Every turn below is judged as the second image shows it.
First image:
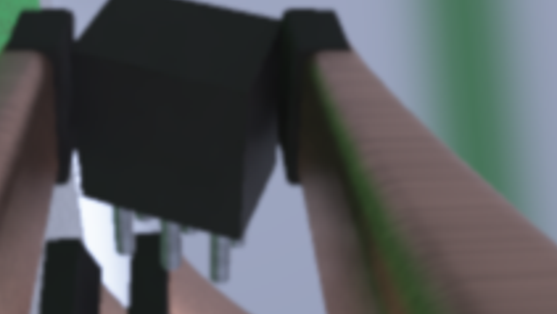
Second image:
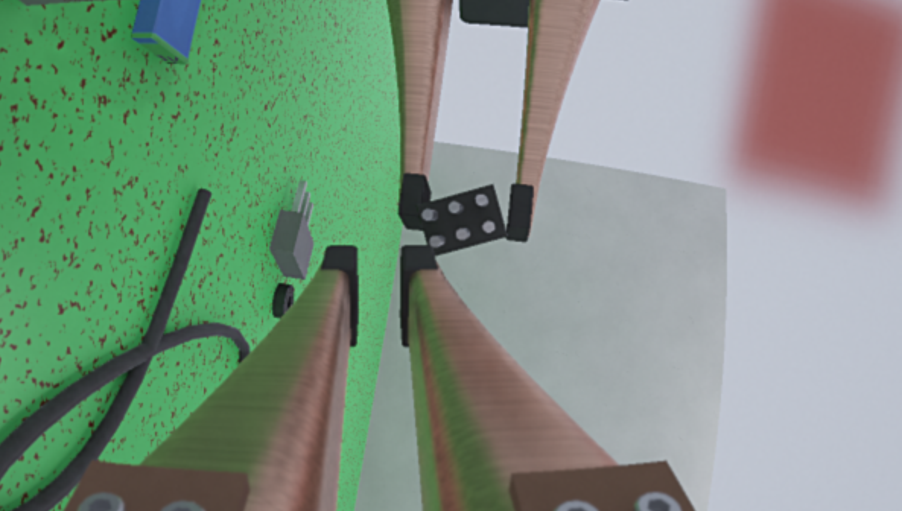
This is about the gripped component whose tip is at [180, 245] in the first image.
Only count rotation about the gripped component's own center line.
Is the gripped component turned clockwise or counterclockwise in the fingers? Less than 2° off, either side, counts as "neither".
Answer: counterclockwise
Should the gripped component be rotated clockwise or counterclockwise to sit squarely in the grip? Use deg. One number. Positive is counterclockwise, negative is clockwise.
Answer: -21
